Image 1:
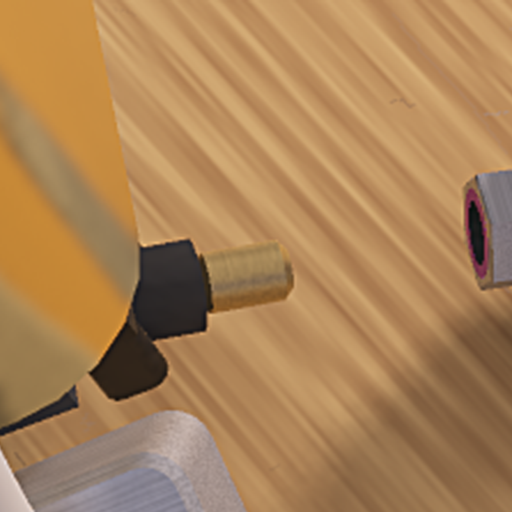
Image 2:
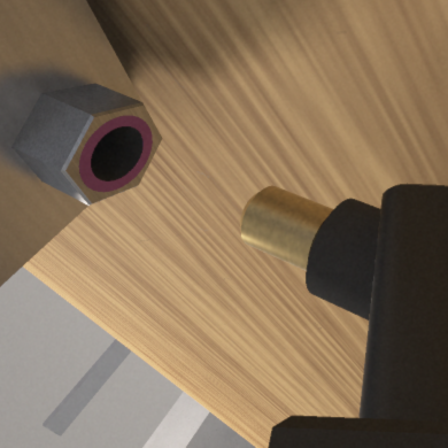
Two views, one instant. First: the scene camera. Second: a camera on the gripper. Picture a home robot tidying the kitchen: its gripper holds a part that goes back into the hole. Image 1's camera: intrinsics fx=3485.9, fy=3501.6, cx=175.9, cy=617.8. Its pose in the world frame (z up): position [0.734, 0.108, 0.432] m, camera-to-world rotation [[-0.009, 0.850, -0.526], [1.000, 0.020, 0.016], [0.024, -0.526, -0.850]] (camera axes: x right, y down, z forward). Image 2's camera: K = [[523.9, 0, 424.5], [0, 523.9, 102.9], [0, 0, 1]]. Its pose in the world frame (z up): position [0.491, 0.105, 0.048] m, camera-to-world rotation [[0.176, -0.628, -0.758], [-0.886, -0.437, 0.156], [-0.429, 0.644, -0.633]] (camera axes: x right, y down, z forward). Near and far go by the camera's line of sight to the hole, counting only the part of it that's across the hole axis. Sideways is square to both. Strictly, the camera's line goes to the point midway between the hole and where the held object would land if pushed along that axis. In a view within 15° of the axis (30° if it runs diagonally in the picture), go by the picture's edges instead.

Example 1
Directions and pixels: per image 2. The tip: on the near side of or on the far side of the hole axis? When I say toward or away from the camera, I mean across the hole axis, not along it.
Near side
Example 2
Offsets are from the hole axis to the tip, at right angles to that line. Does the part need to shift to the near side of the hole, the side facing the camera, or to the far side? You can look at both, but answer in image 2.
far
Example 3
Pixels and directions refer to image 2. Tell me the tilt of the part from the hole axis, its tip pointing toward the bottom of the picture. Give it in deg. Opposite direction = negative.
1
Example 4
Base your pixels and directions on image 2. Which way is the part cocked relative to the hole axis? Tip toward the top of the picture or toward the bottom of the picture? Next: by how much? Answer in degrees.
1° down
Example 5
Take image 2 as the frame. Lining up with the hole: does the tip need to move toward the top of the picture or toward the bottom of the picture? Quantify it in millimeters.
0.5 mm down
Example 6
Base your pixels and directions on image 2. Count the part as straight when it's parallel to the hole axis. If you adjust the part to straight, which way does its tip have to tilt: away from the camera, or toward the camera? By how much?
Toward the camera, 2 degrees
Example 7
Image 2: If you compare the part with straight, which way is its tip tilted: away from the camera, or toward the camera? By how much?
Away from the camera, 2 degrees
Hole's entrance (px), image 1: [476, 233]
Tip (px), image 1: [288, 268]
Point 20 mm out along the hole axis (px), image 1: [346, 251]
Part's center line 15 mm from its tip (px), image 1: [190, 286]
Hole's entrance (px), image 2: [118, 153]
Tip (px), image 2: [255, 212]
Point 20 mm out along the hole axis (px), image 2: [210, 196]
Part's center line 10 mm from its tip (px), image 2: [311, 235]
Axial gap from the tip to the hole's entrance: 29.2 mm
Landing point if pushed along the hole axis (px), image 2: [113, 147]
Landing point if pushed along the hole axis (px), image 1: [479, 241]
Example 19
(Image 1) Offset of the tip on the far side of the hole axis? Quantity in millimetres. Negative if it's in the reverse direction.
-1.0
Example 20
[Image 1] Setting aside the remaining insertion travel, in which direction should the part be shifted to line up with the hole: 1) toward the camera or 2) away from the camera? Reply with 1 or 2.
2
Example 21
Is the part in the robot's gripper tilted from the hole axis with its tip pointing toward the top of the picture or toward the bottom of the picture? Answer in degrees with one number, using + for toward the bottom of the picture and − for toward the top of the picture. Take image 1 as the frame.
-2
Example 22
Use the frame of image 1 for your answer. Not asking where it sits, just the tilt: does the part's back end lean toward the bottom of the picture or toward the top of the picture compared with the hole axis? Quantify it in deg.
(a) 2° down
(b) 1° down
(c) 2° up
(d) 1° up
a
